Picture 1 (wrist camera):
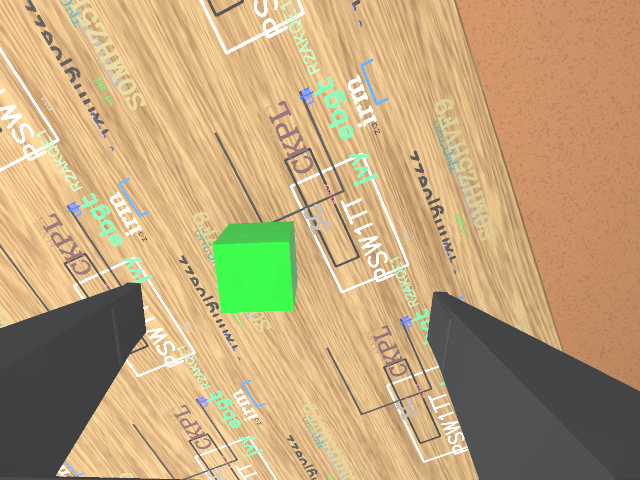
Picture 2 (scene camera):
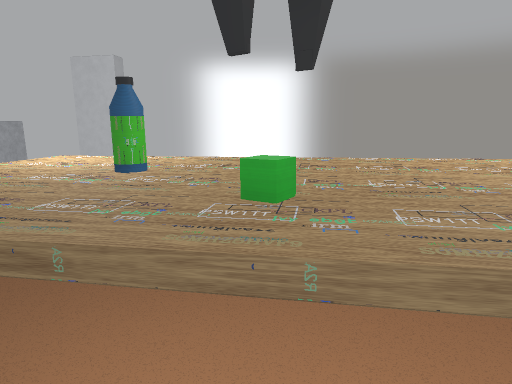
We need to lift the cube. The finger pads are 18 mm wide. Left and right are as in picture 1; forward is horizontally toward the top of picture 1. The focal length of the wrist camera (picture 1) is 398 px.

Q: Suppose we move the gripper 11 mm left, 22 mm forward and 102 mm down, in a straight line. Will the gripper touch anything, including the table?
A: No

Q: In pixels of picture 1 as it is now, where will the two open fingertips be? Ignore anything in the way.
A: [192, 194] and [370, 199]

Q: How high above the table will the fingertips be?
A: 39 mm

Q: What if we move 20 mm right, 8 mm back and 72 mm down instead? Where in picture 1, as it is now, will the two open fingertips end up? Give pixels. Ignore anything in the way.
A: [237, 260] and [430, 265]

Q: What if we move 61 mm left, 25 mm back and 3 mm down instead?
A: [3, 359] and [270, 366]

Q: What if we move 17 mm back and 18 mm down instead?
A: [167, 323] and [415, 330]

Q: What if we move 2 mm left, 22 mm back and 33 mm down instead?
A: [176, 316] and [404, 322]

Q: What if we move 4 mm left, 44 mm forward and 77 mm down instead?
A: [186, 163] and [390, 170]

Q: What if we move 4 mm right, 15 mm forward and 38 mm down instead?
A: [183, 239] and [418, 246]

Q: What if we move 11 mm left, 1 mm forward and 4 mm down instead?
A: [119, 301] and [398, 309]

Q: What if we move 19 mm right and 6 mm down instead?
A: [200, 300] and [474, 308]
